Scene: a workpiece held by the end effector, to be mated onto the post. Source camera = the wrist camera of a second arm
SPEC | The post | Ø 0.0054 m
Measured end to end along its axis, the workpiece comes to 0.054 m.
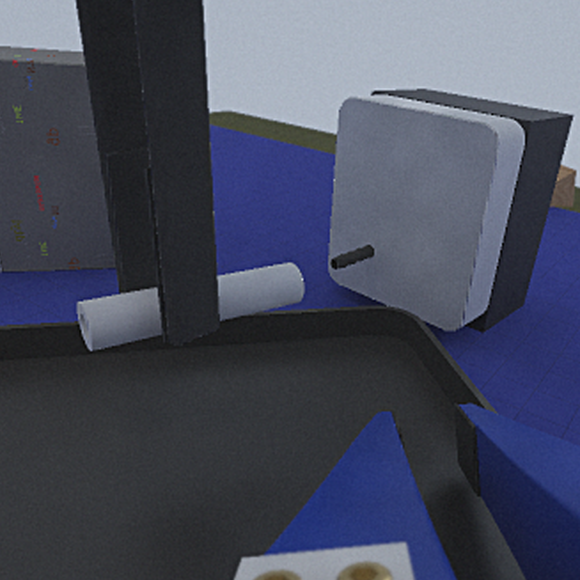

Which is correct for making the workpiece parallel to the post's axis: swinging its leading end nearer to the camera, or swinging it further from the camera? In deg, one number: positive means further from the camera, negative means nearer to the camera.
11
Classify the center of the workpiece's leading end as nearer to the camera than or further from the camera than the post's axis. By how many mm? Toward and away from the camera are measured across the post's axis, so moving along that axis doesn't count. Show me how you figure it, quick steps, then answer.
Leading end at (293, 282), post at (334, 263)
Gap along the axis ≈ 49.9 mm
Pushed straight on, it lands at (398, 243)
Its miss has a component of 67.3 px nearer to the camera
Scale that way ≈ 2.1 px/mm
Offset = 67.3 / 2.1 = 32.0 mm
Answer: 32.0 mm nearer
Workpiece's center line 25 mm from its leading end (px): (208, 300)
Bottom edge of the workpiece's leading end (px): (298, 302)
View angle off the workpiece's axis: 61°
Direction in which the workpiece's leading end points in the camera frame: [0.80, -0.23, 0.56]
